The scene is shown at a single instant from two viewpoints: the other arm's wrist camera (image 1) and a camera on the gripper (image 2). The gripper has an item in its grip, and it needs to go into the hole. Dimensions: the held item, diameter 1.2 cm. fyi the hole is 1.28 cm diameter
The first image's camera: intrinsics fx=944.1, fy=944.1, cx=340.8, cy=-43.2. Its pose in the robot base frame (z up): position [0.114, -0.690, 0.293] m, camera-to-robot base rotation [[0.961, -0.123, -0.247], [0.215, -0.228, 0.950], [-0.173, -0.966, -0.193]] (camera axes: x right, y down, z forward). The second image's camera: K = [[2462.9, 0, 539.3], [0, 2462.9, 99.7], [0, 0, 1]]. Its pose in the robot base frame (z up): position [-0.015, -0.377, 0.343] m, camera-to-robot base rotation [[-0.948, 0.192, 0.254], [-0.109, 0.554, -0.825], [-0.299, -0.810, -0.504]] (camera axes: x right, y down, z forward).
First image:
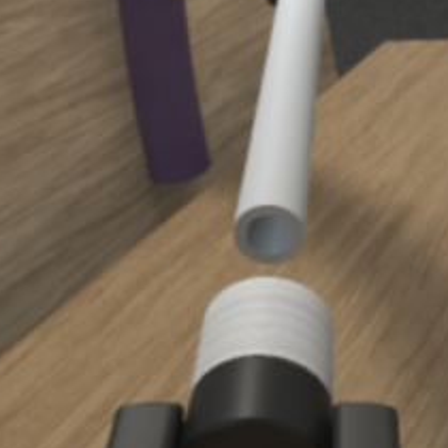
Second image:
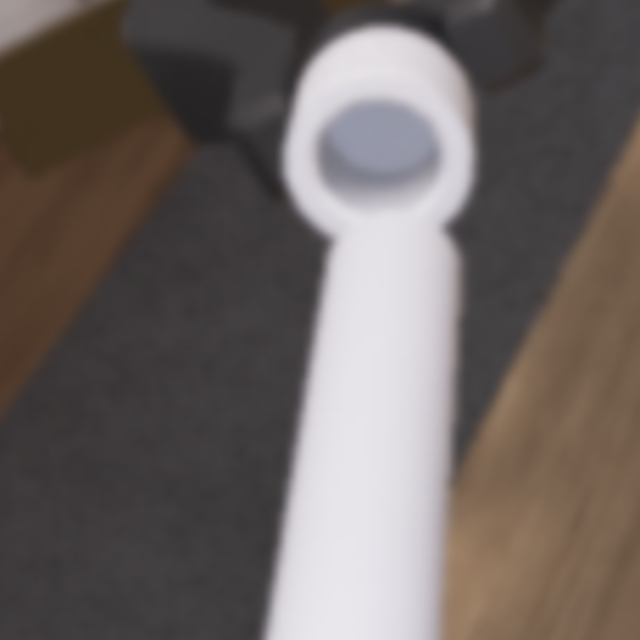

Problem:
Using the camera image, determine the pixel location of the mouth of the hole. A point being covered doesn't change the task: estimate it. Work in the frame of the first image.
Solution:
(268, 329)
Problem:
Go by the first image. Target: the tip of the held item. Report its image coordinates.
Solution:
(269, 234)
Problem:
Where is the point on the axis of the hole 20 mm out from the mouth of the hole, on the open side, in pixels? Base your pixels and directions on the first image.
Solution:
(277, 238)
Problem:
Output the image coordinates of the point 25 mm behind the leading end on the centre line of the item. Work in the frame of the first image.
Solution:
(280, 152)
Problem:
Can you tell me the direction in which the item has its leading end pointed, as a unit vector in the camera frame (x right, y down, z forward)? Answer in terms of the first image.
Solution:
[-0.02, 0.36, -0.93]
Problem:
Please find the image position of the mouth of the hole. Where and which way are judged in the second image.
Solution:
(378, 162)
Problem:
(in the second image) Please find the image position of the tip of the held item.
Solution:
(394, 271)
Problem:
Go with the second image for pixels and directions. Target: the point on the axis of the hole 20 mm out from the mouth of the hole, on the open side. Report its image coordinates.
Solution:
(368, 244)
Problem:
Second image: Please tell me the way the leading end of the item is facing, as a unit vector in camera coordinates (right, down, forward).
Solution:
[-0.01, -0.38, 0.93]
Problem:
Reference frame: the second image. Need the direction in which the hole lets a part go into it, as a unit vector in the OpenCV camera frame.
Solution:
[-0.01, -0.35, 0.94]
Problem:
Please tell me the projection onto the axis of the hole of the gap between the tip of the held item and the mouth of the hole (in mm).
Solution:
24
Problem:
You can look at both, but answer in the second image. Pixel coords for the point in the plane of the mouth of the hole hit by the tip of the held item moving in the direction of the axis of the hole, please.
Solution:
(404, 172)
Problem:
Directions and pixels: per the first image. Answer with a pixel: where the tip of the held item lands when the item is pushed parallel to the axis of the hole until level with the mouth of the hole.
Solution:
(257, 341)
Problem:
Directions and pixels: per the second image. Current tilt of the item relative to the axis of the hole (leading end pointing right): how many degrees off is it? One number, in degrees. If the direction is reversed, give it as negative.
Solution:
0
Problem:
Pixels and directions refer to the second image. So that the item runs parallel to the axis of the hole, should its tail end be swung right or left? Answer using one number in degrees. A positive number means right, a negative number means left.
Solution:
0
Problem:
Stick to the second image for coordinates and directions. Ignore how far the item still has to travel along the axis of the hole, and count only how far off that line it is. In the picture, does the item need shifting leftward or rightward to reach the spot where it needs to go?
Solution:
It needs shifting leftward.
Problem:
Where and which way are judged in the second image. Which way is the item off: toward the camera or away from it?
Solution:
Away from the camera, 1 mm.
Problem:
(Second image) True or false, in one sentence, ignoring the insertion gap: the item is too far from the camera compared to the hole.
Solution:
True, it is too far from the camera.
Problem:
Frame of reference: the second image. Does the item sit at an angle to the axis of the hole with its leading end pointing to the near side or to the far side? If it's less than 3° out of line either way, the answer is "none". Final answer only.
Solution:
none
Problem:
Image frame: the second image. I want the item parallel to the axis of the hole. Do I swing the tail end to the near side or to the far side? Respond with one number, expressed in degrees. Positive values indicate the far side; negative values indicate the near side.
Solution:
-1
